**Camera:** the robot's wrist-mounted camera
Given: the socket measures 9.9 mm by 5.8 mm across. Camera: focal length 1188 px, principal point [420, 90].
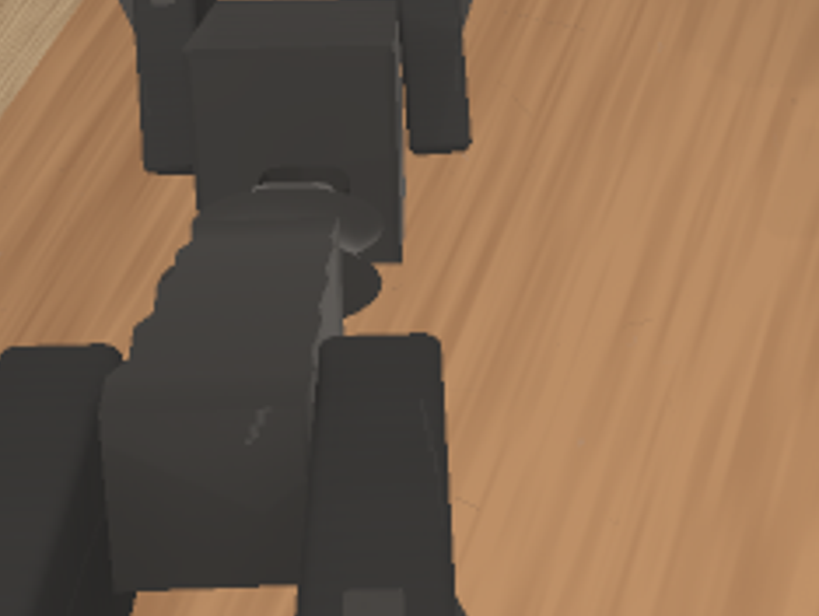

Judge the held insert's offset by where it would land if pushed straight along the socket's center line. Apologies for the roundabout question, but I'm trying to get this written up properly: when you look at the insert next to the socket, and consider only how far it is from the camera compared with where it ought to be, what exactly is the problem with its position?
It's too close to the camera

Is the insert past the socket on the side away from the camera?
No

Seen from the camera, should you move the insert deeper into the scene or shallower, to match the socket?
Deeper

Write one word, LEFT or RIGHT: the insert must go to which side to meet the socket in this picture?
RIGHT

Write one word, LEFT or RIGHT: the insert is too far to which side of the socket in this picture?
LEFT

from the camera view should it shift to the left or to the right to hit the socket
to the right

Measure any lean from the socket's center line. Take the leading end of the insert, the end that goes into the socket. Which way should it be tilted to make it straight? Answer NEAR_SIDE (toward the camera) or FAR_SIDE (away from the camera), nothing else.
NEAR_SIDE

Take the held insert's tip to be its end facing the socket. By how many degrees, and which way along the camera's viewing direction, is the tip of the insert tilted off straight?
7.1° away from the camera
